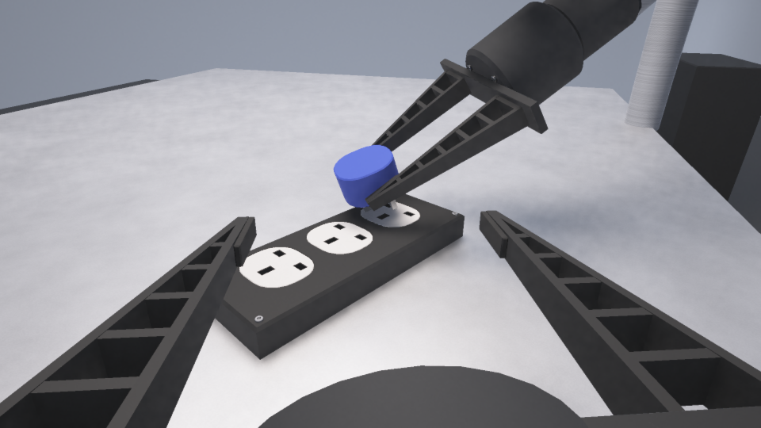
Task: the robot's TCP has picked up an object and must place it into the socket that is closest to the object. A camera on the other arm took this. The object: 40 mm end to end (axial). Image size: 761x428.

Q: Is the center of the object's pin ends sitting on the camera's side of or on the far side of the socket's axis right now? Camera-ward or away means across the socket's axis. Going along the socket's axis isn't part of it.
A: Far side
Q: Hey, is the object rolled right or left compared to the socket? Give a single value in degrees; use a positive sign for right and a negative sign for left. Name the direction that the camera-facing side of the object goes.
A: -28
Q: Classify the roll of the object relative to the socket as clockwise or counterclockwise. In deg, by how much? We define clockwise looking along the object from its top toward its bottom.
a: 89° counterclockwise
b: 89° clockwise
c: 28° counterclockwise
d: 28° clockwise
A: d
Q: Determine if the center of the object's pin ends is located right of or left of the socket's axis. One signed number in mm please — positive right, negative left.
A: -9.3
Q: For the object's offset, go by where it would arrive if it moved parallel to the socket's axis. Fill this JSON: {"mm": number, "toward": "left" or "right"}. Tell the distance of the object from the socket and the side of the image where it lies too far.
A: {"mm": 9.3, "toward": "left"}
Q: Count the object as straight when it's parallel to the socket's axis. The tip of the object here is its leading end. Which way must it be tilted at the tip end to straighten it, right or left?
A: left
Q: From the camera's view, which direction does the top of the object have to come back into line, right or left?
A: Right
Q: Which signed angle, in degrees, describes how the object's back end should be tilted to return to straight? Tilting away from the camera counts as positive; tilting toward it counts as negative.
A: +11°
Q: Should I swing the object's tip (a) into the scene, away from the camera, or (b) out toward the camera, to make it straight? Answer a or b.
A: b
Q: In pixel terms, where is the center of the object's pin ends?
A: (378, 205)
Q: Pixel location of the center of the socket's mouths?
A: (390, 213)
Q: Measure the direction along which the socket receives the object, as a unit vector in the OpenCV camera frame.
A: [-0.01, 0.90, 0.44]
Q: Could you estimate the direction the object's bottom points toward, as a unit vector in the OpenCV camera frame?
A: [0.27, 0.77, 0.58]
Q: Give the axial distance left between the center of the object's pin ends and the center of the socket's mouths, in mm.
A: 3.8
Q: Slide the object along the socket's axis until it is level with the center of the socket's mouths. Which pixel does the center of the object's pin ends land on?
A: (378, 209)
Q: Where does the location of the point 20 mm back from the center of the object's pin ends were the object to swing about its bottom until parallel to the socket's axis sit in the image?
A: (378, 181)
